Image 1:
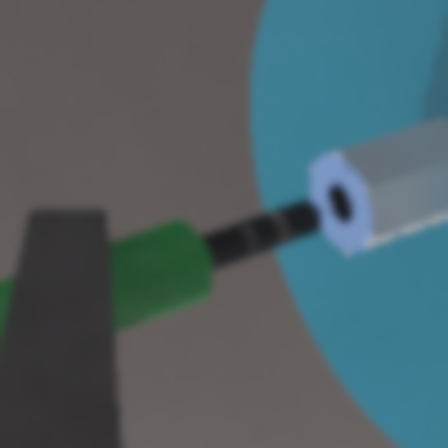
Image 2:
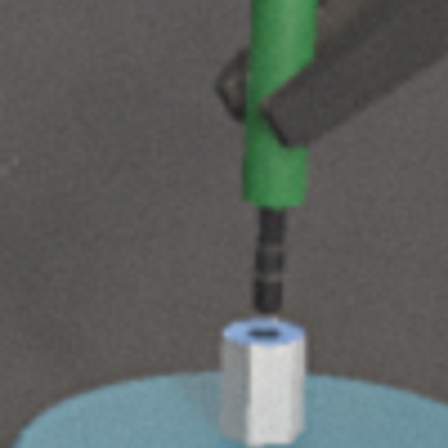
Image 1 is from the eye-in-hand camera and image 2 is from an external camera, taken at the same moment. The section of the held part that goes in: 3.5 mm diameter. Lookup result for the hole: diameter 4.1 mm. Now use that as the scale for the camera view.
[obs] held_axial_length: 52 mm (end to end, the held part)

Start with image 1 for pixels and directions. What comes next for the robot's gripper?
It's lined up and straight, so push it straight in.
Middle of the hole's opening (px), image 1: (340,203)
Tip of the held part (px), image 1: (315,214)
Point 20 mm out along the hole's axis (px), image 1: (157,265)
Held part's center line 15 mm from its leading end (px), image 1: (179,263)
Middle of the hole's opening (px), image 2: (264,333)
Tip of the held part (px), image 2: (266,310)
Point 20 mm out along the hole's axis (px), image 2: (270,173)
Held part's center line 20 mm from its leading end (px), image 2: (275,149)
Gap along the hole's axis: 3.0 mm
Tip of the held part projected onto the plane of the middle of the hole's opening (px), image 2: (265,334)
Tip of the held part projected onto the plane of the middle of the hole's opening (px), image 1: (341,205)
